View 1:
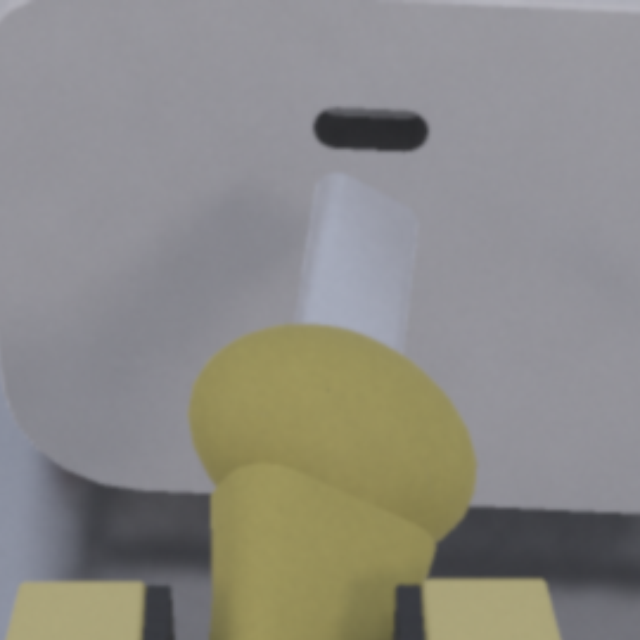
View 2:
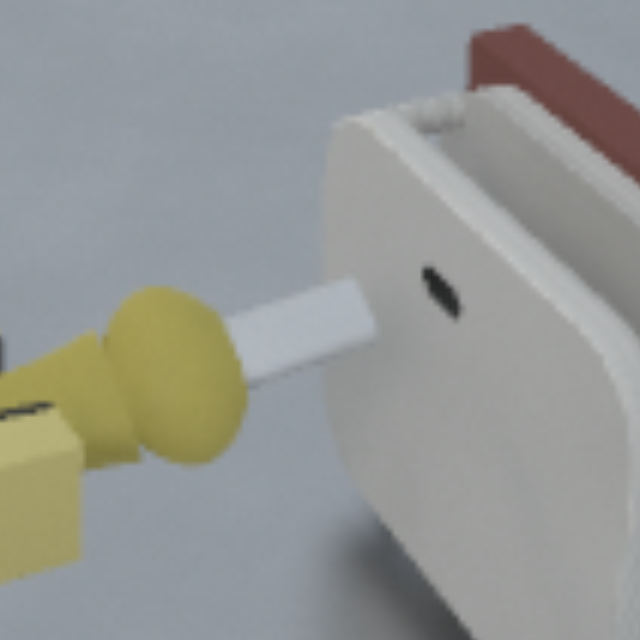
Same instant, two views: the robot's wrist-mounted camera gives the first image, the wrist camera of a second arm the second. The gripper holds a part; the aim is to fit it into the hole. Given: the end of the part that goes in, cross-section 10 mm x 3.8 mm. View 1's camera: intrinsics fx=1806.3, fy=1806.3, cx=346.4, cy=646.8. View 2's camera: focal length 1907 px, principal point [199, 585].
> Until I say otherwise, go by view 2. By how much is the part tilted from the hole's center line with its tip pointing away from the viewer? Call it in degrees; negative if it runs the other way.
-8.0
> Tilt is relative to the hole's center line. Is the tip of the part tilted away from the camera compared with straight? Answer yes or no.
no
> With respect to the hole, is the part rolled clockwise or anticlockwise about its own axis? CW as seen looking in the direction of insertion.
Clockwise
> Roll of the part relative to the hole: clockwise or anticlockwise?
Clockwise
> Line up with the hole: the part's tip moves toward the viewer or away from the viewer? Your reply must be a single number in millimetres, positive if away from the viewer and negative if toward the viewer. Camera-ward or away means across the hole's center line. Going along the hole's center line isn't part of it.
0.1
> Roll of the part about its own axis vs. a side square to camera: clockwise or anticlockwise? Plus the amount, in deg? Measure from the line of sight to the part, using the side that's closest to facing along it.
Unclear from this view: somewhere between 9.0° clockwise and 28.0° anticlockwise. A closer look or another angle would help.
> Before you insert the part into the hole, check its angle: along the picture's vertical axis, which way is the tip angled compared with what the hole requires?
Up
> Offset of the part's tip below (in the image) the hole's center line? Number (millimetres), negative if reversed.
-0.1
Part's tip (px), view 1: [367, 203]
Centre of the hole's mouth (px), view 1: [370, 129]
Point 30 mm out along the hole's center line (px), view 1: [360, 343]
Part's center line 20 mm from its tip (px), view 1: [343, 379]
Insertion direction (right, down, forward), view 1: [0.04, -0.76, 0.64]
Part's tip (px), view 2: [364, 309]
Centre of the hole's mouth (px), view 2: [441, 292]
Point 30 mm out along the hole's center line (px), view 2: [234, 342]
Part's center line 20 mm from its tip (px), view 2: [223, 358]
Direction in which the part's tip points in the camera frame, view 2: [0.94, -0.33, 0.12]
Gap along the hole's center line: 11.3 mm
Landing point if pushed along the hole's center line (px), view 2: [441, 291]
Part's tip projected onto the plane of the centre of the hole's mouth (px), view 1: [371, 128]
